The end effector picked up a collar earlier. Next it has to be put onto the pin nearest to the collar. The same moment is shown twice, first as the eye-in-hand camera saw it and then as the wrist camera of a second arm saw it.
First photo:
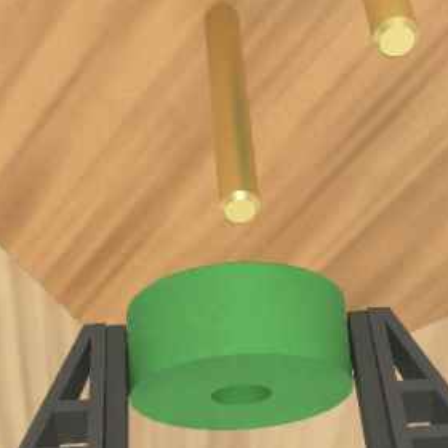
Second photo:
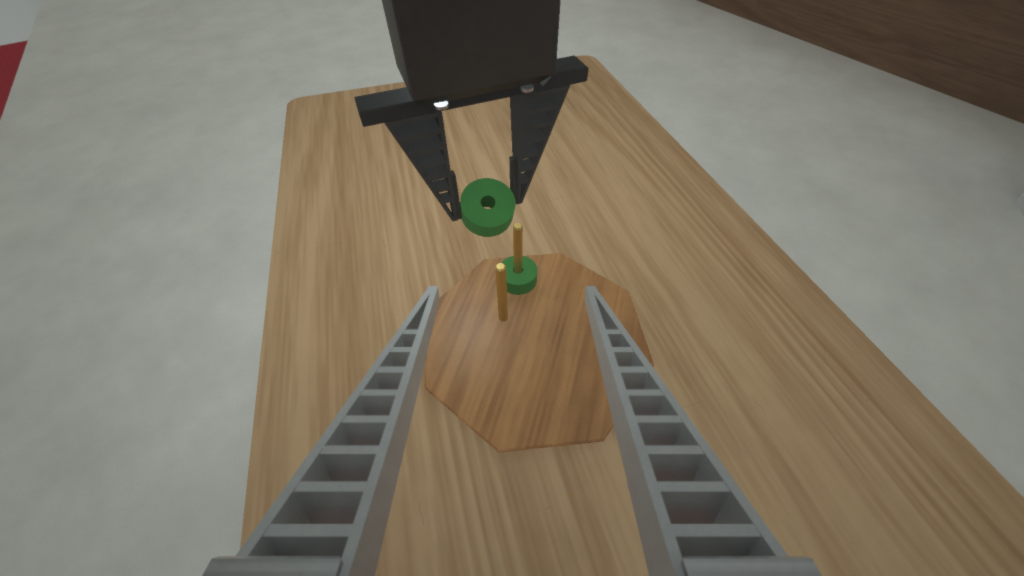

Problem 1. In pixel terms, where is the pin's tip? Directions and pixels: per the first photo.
(240, 211)
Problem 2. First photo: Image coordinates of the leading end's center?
(235, 309)
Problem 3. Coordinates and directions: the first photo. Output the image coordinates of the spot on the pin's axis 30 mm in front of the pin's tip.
(254, 354)
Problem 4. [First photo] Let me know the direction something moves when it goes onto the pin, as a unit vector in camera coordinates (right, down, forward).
[-0.05, -0.75, 0.66]
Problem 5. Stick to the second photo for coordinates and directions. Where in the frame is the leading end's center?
(486, 213)
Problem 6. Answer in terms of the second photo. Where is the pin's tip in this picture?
(500, 266)
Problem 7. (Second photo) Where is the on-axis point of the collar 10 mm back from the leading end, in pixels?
(487, 203)
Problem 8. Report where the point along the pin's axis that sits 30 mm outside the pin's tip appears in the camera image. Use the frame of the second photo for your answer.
(498, 228)
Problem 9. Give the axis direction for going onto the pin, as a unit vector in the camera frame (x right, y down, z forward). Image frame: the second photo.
[0.02, 0.61, 0.79]
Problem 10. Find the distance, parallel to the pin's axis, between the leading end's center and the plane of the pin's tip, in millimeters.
32.0 mm
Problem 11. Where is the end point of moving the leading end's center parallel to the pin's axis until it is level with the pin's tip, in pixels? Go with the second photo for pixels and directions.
(490, 254)
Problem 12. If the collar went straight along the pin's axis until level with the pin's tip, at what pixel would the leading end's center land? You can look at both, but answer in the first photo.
(222, 154)
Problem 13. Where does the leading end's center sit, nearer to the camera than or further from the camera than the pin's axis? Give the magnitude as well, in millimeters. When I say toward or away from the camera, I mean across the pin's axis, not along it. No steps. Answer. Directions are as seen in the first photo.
10.9 mm nearer
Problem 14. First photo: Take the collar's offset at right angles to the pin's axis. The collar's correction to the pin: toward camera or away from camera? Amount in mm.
Away from camera, 10.9 mm.
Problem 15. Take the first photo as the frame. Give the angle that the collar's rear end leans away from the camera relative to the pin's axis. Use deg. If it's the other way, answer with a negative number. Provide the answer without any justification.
22
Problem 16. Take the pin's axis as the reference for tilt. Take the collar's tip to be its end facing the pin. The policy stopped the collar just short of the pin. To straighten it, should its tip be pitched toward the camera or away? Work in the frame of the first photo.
Its tip should be pitched away from the camera.
